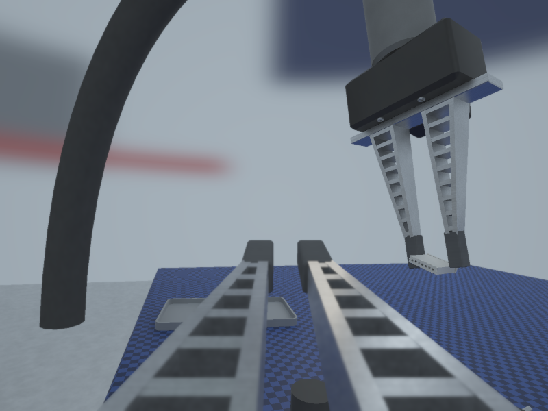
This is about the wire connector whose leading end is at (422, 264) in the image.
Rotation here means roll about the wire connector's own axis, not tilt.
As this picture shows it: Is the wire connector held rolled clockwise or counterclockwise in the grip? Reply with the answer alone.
clockwise
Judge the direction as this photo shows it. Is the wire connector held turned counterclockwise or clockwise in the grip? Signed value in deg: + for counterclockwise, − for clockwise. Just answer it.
-25
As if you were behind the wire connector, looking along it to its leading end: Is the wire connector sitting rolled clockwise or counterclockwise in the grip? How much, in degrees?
25 deg counterclockwise
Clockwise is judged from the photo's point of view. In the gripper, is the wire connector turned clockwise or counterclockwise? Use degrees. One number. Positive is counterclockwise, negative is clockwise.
-25
